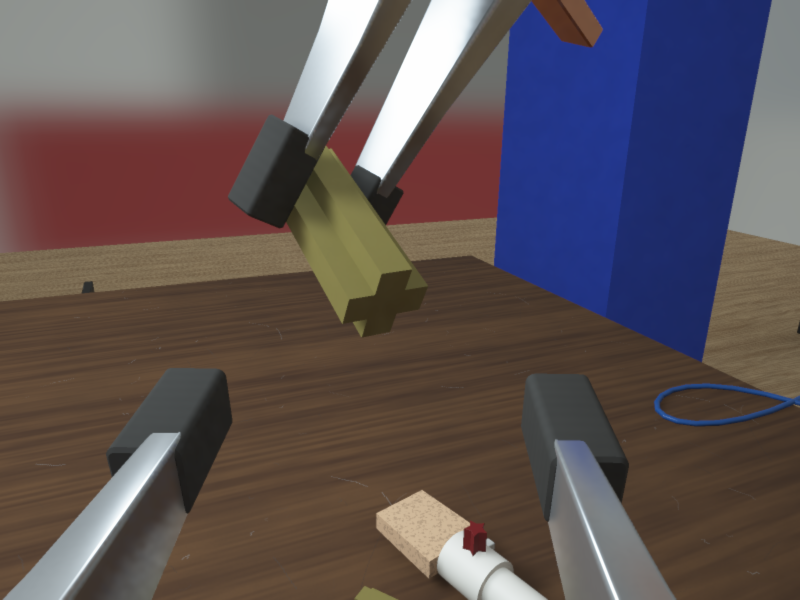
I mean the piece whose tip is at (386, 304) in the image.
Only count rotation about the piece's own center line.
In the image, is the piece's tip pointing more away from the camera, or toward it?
toward
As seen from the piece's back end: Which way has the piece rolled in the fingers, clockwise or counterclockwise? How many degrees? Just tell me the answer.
30 degrees clockwise
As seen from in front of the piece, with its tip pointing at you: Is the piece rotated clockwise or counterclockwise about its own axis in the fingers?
counterclockwise
